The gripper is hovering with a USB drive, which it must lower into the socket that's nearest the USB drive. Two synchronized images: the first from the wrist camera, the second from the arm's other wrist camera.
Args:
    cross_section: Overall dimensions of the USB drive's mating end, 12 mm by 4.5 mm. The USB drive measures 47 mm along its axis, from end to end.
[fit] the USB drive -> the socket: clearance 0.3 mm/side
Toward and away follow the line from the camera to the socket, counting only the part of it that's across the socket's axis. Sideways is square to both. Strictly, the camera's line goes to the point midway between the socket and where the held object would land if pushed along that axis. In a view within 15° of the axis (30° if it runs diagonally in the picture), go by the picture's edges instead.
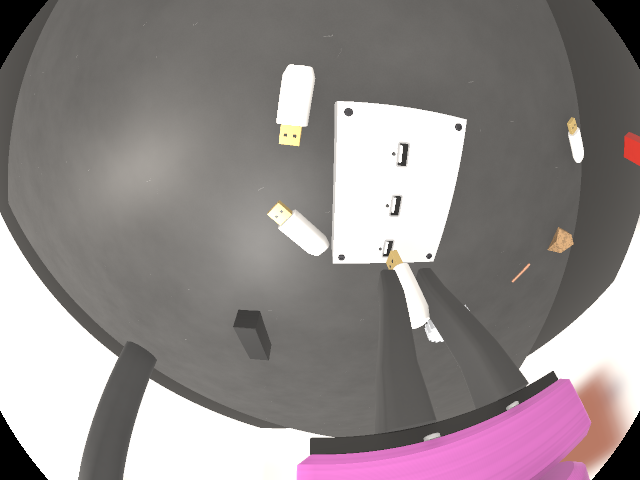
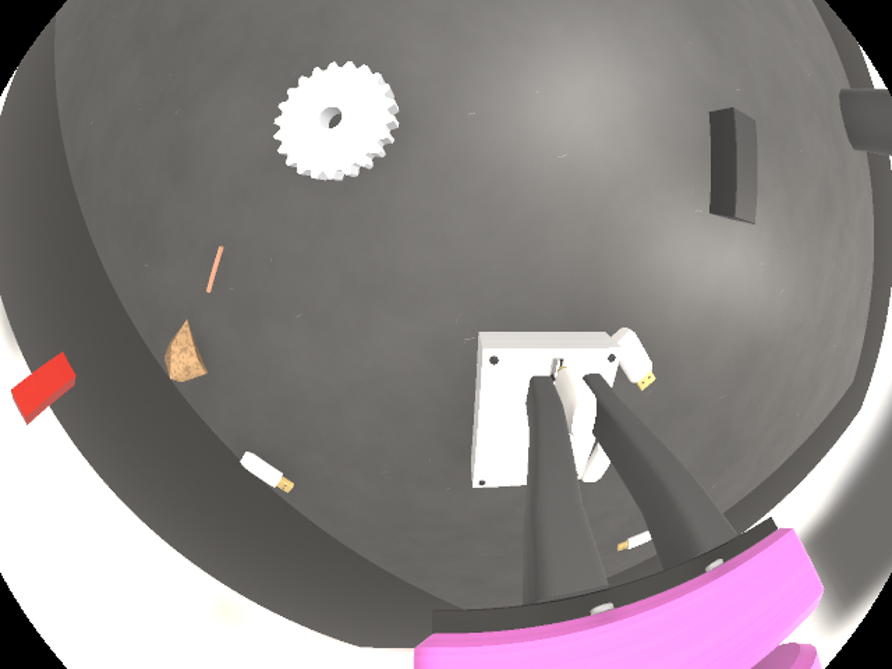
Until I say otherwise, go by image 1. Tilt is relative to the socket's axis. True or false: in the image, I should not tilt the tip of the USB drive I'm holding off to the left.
True

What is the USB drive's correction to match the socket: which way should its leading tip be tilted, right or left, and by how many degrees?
Right, 3 degrees

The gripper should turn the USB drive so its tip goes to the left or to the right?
So the tip goes to the right.

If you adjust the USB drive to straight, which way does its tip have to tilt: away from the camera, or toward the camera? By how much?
Away from the camera, 17 degrees

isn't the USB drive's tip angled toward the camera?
yes

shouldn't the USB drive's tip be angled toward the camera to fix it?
no
